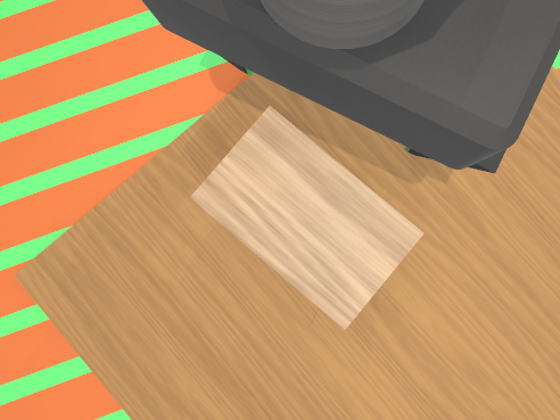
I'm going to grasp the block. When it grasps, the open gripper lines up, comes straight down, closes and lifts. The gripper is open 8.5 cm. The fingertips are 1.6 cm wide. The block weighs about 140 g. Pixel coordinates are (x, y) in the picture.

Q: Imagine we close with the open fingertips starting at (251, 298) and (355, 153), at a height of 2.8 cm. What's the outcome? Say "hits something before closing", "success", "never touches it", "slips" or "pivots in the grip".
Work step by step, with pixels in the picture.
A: Way in: clear.
The fingers overlap it by 2.8 cm from their tips.
Width at the pads: 5.1 cm
Once gripped, the pads press on it head-on.
Weight: about 140 g
Center of mass: (309, 218), 0.1 cm horizontally from the middle of where it's gripped
The pads can hold that.
Answer: success
